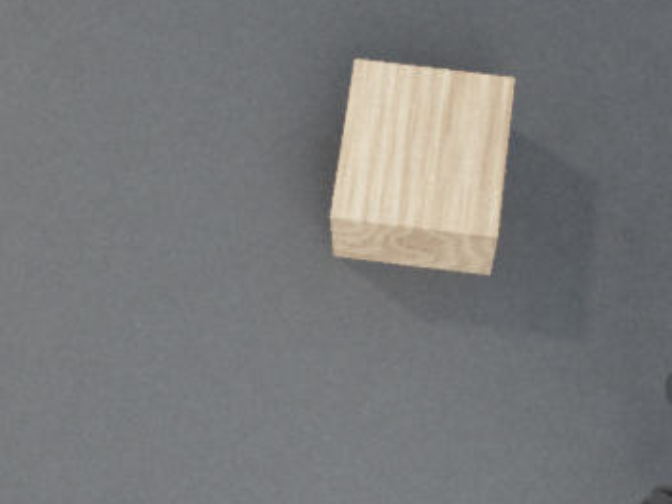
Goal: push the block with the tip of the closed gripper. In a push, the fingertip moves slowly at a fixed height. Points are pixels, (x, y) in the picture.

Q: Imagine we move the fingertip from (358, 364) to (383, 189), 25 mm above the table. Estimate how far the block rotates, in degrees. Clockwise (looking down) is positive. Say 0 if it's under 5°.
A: 16
